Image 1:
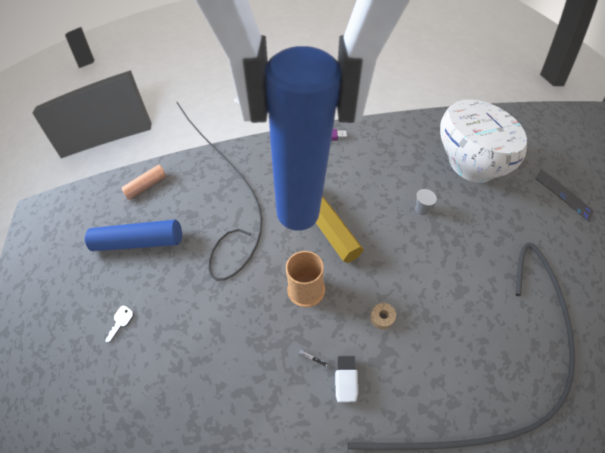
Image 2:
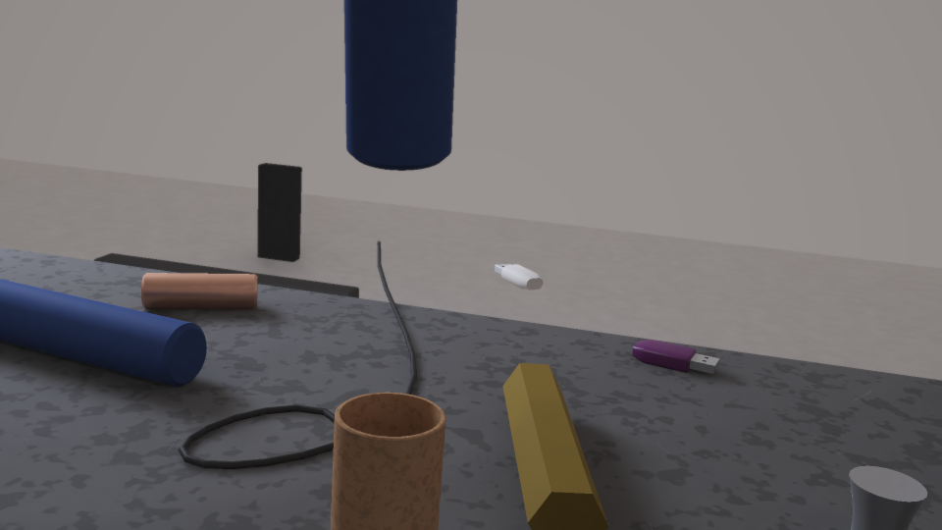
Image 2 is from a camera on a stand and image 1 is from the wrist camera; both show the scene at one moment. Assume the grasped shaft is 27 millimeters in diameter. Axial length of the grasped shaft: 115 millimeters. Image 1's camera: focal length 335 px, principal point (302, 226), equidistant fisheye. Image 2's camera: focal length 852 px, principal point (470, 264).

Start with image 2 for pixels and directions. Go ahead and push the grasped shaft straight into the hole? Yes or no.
No. Tilt the grasped shaft's top 2 deg right and 11 deg to the far side, pivoting on its lower end. Shift the grasped shaft 1.4 mm right and 1.4 mm to the near side. Then push it straight in.
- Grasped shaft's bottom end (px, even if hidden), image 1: (298, 212)
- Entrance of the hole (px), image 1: (304, 267)
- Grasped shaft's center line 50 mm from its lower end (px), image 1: (299, 167)
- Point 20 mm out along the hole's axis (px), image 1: (303, 254)
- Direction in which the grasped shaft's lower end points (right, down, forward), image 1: [-0.03, 0.41, 0.91]
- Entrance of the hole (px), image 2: (390, 413)
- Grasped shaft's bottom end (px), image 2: (399, 155)
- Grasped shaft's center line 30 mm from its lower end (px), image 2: (400, 37)
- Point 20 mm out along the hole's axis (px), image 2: (394, 346)
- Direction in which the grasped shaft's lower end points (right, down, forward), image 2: [-0.05, 0.90, 0.43]
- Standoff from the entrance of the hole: 71.8 mm
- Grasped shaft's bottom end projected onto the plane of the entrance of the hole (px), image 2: (385, 411)
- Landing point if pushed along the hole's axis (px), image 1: (302, 266)
